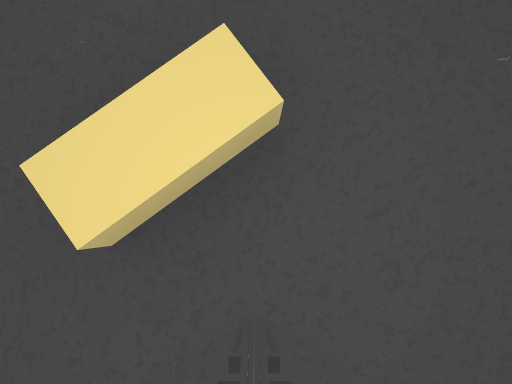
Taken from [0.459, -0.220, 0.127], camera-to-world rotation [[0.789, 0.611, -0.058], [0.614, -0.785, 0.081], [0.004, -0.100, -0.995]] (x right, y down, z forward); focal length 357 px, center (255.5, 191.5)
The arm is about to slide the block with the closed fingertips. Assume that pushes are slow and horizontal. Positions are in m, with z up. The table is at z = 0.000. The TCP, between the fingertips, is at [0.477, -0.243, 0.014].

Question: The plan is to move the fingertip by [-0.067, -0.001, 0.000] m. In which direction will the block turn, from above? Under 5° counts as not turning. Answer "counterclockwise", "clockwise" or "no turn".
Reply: clockwise

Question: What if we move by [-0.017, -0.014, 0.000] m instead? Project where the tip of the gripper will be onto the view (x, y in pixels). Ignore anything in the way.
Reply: [183, 328]

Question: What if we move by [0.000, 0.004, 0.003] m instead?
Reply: [262, 317]
